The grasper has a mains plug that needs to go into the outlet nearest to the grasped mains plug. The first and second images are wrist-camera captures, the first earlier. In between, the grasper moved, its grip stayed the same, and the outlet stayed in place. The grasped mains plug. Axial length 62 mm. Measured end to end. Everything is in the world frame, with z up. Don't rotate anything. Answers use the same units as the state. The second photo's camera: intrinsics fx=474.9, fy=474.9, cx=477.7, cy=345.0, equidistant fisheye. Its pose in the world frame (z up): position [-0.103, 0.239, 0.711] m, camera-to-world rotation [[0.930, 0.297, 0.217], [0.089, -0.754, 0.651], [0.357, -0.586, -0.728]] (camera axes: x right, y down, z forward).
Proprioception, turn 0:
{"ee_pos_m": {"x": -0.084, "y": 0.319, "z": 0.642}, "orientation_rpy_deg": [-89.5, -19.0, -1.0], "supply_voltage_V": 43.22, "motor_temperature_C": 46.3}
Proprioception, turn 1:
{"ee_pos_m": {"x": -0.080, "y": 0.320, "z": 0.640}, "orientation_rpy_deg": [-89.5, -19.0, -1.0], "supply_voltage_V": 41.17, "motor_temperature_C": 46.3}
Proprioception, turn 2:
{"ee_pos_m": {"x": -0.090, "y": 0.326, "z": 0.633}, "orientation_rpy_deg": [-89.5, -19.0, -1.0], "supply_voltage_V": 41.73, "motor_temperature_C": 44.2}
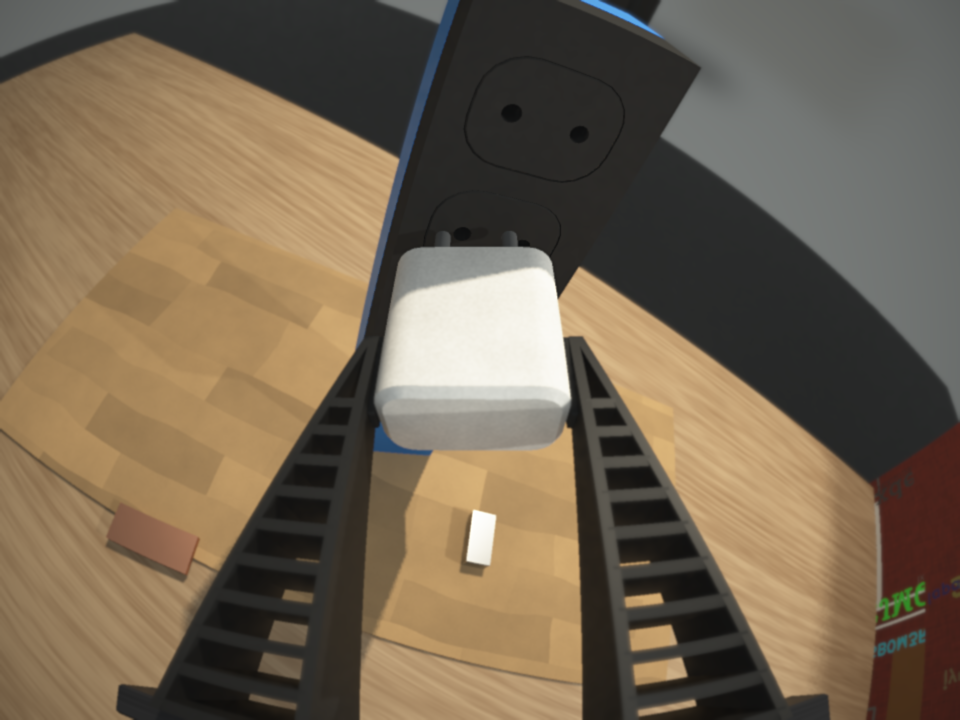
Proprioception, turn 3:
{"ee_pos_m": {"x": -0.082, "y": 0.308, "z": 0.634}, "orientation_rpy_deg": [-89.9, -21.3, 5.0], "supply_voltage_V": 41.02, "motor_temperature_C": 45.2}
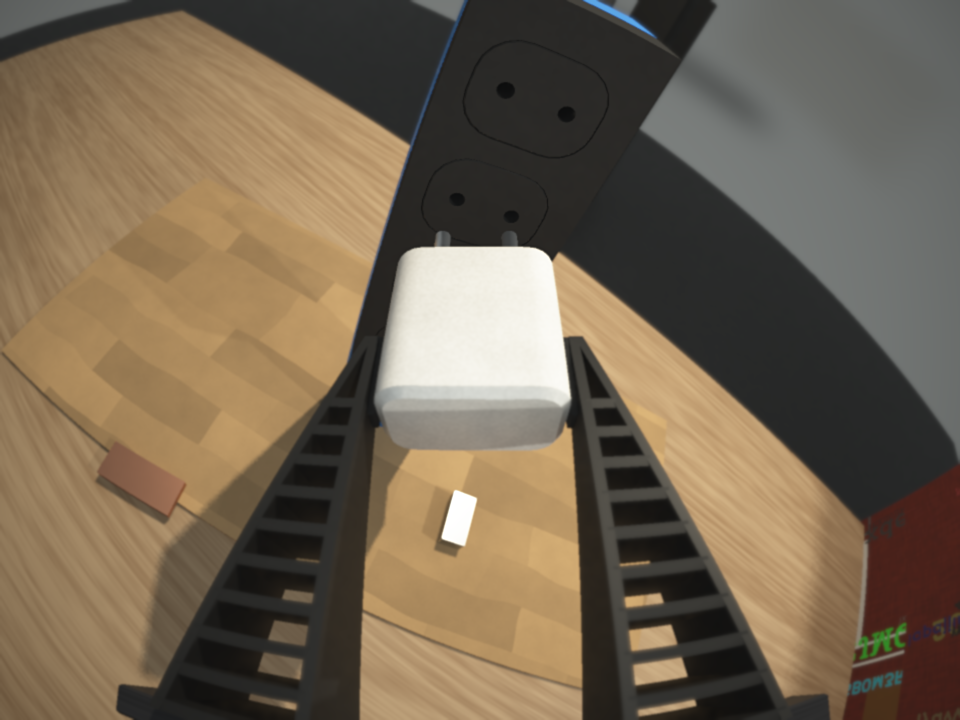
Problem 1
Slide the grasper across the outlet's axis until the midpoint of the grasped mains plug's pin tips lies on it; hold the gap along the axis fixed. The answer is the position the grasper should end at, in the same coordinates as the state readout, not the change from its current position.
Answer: {"x": -0.078, "y": 0.308, "z": 0.631}
